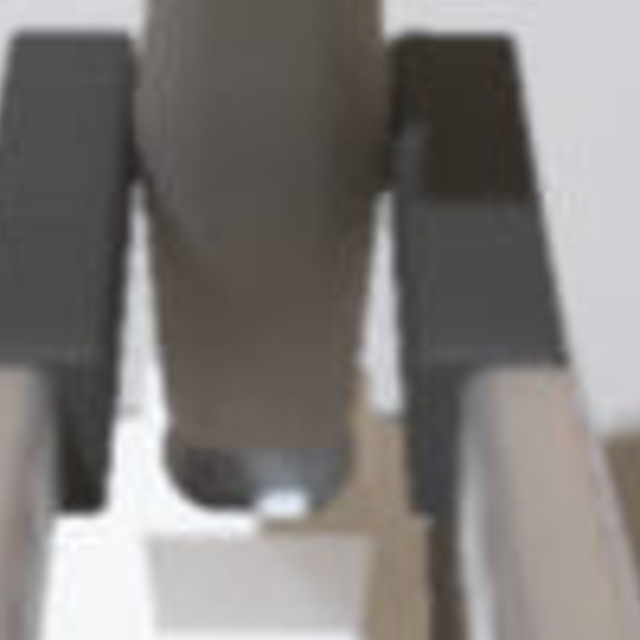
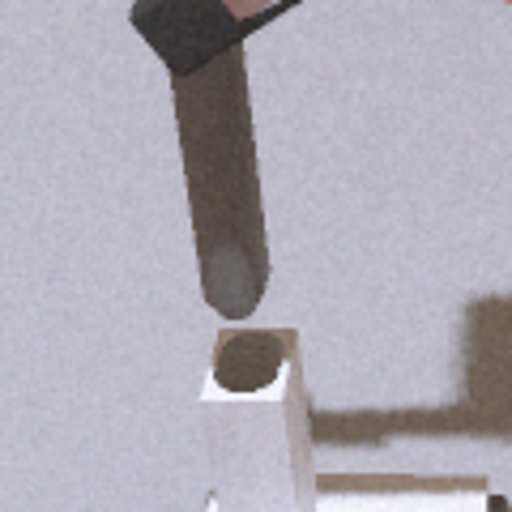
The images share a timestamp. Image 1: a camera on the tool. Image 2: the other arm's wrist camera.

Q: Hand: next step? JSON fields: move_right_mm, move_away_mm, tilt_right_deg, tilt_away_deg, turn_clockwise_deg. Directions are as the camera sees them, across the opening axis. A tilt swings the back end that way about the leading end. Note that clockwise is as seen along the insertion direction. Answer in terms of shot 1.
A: {"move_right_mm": 0.0, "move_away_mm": -0.1, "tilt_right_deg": 0, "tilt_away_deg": 0, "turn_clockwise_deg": 0}
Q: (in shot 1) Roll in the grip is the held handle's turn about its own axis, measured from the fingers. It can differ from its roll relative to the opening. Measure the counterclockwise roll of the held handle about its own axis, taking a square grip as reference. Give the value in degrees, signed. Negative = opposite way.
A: 0
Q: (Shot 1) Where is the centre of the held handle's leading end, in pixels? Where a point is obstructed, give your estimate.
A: (258, 402)
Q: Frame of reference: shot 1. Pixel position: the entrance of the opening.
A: (258, 446)
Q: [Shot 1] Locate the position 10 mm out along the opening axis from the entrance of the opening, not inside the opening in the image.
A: (259, 409)
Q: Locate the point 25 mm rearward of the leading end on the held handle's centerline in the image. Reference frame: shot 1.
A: (260, 295)
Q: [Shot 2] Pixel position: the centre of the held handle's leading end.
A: (239, 303)
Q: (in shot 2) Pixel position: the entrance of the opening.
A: (249, 361)
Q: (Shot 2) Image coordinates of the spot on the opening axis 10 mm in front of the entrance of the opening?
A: (241, 310)
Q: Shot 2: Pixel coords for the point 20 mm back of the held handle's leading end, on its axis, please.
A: (224, 192)
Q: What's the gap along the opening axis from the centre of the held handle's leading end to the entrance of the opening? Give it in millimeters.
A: 11.4 mm
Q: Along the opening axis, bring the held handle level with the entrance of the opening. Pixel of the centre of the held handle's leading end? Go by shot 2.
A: (248, 361)
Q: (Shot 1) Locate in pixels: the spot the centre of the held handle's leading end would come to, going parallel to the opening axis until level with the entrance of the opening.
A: (258, 444)
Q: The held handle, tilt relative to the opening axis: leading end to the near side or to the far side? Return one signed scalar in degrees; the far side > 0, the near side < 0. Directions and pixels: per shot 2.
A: 0
